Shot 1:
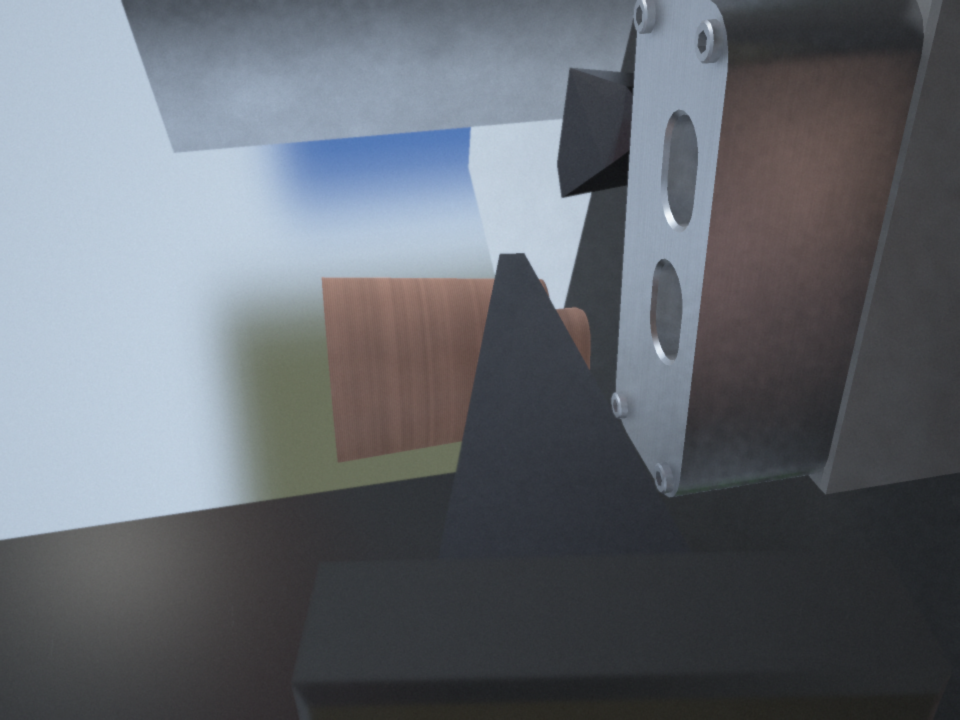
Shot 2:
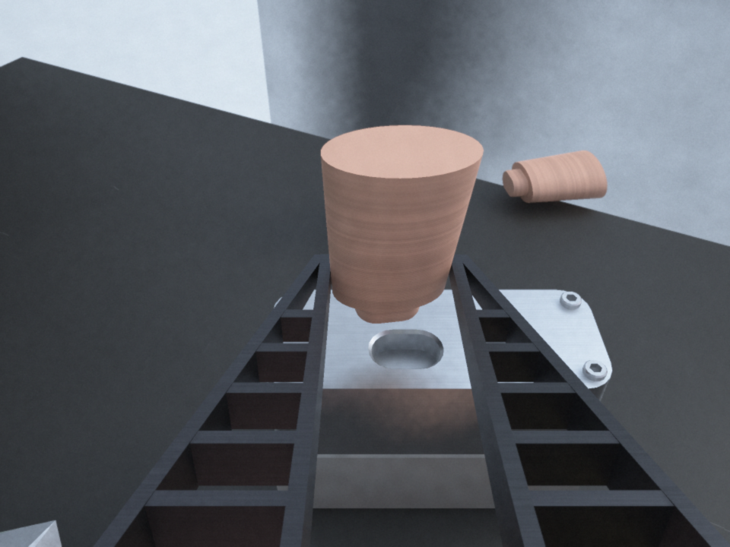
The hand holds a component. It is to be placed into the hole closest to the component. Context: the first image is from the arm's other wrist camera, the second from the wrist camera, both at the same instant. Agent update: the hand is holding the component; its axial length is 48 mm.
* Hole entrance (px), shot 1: [665, 312]
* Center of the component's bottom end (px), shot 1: [582, 351]
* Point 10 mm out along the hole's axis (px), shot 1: [615, 319]
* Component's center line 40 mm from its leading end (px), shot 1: [373, 368]
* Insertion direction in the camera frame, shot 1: [0.98, -0.13, 0.15]
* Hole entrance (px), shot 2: [405, 348]
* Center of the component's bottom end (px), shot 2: [386, 308]
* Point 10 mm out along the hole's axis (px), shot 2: [407, 324]
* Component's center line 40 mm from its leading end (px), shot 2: [400, 181]
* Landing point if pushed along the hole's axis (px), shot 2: [385, 350]
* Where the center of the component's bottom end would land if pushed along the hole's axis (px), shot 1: [664, 340]

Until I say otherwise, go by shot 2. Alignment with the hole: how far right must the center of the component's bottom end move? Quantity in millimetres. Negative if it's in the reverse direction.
5.7

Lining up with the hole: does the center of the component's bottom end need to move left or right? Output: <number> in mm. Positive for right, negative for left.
5.7

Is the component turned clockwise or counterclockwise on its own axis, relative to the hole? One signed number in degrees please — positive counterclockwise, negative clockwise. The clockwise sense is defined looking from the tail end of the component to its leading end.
11

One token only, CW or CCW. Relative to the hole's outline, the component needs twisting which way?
CW

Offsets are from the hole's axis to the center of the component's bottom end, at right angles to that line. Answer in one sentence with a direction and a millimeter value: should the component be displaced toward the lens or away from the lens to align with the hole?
It should be displaced 1.0 mm away from the lens.

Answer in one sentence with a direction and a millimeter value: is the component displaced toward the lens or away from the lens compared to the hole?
It is displaced 1.0 mm toward the lens.

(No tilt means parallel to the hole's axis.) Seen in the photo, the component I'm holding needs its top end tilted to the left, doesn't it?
Yes

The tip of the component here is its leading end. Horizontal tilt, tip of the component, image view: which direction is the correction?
Right

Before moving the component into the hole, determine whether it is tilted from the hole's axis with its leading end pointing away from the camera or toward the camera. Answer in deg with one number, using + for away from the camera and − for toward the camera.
0

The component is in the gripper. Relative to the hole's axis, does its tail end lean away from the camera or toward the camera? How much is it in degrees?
0°

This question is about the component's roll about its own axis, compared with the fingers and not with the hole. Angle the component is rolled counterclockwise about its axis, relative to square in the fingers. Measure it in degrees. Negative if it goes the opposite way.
11

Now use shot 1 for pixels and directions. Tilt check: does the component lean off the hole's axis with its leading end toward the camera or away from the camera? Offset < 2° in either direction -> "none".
none

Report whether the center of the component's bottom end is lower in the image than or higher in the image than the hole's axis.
Lower
